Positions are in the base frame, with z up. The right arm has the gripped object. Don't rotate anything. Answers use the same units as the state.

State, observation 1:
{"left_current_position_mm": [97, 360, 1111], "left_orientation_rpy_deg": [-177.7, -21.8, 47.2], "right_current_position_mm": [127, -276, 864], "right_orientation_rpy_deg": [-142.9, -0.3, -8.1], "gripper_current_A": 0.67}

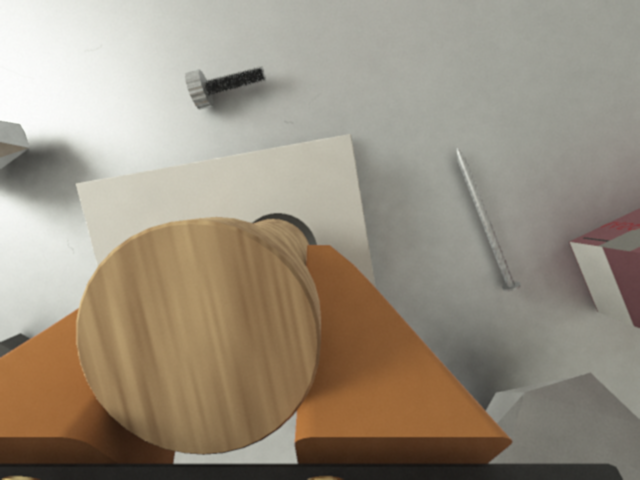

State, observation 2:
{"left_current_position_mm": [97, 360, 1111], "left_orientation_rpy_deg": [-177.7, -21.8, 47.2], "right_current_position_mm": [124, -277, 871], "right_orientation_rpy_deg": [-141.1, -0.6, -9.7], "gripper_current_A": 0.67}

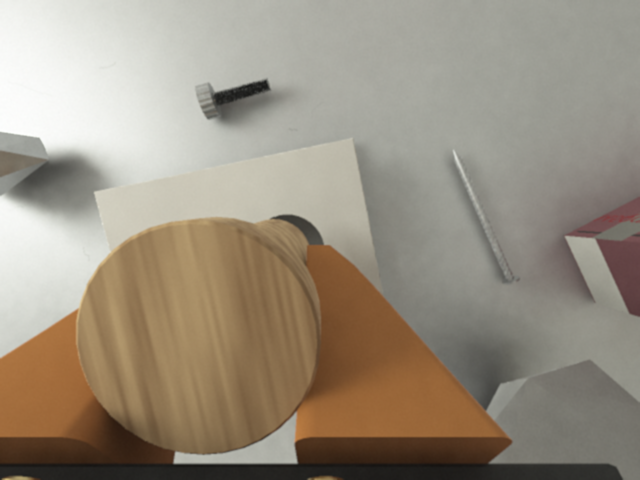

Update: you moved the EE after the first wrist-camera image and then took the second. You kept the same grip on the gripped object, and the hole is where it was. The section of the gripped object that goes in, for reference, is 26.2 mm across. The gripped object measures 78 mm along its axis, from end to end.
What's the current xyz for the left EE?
[97, 360, 1111]

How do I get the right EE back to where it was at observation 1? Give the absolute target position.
[127, -276, 864]

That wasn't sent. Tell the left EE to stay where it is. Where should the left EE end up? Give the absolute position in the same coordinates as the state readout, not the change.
[97, 360, 1111]
